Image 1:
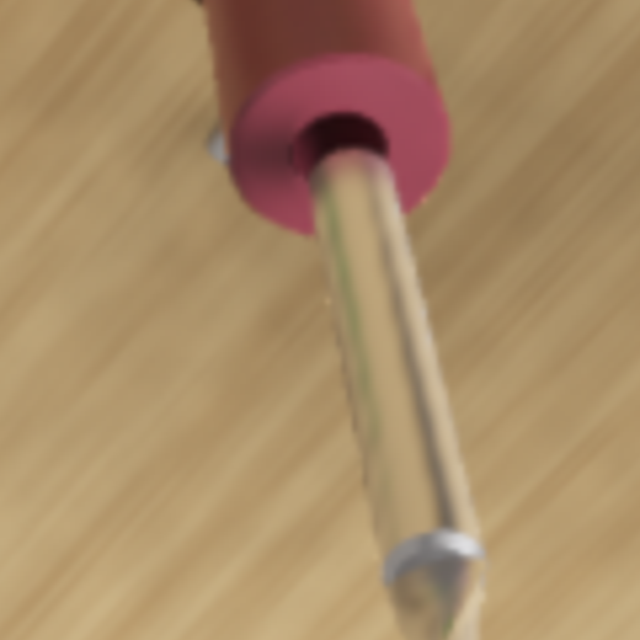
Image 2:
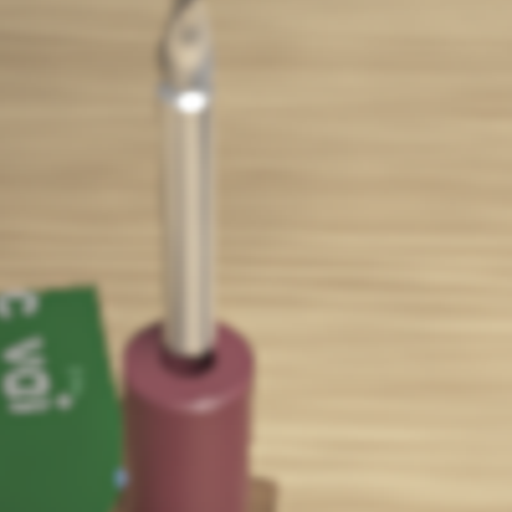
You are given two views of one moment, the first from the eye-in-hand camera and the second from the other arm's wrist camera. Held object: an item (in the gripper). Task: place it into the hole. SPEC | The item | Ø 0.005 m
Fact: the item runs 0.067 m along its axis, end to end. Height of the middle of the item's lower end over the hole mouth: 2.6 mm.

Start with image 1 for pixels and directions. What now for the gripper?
It's lined up and straight, so slide it straight in.
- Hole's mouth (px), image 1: (339, 151)
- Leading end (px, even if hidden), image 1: (349, 179)
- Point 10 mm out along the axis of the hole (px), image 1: (364, 259)
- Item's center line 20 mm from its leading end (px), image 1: (402, 424)
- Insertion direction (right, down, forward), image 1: [-0.06, -0.45, 0.89]
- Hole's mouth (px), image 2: (187, 357)
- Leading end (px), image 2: (188, 340)
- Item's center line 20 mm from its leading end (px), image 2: (186, 178)
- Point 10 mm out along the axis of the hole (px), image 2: (188, 282)
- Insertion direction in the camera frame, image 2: [0.01, 0.72, 0.70]
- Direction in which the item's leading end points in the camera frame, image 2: [0.02, 0.71, 0.70]
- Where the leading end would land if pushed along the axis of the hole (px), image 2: (188, 359)
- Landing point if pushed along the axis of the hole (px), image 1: (343, 152)
